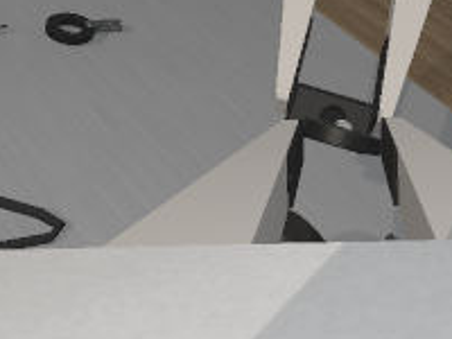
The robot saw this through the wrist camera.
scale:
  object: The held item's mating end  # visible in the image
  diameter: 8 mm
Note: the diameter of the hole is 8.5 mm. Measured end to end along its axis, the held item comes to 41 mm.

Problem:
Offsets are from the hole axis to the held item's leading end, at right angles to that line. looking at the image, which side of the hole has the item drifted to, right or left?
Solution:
right
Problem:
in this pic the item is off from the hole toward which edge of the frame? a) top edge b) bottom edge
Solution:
b
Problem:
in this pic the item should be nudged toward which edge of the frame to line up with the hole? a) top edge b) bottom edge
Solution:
a
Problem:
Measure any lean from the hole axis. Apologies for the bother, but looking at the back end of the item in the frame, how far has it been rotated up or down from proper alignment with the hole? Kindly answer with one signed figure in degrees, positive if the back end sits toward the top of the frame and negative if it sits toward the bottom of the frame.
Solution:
-5°
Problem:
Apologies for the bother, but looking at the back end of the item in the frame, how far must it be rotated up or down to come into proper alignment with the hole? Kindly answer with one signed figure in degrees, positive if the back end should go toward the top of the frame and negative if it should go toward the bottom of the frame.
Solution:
+5°
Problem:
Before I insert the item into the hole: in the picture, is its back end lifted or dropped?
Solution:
Dropped
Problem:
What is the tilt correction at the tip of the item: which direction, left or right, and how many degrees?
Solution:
Left, 2°
